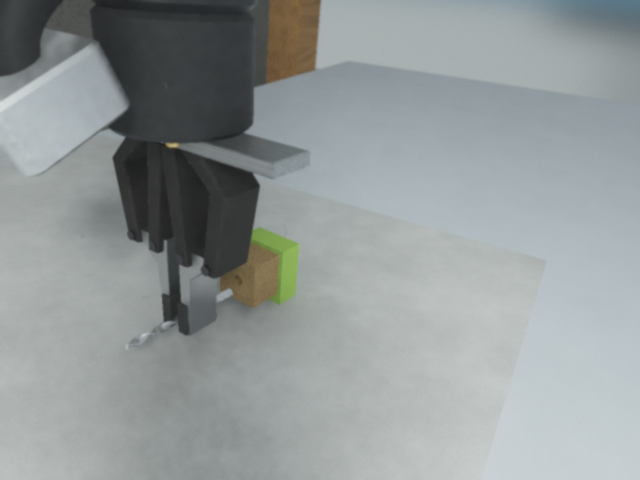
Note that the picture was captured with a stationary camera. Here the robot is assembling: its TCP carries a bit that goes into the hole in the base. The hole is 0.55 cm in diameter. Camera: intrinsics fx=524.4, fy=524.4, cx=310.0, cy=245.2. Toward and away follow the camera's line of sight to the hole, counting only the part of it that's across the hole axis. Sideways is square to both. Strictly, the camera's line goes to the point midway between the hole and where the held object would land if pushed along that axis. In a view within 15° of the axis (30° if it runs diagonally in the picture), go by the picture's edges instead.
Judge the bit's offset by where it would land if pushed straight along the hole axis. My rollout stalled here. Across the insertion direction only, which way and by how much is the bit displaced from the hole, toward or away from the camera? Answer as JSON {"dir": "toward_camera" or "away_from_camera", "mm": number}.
{"dir": "toward_camera", "mm": 3}
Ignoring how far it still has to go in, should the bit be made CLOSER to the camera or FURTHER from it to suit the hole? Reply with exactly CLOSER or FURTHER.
FURTHER
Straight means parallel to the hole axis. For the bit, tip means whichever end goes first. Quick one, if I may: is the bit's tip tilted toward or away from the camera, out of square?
Toward
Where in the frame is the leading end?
(230, 291)
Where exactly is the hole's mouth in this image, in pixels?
(238, 280)
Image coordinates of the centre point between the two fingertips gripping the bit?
(190, 320)
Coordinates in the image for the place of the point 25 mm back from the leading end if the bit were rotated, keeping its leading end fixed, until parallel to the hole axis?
(193, 312)
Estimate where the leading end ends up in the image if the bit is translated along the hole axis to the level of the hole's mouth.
(244, 283)
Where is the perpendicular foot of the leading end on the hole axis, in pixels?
(223, 288)
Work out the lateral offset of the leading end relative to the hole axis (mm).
5
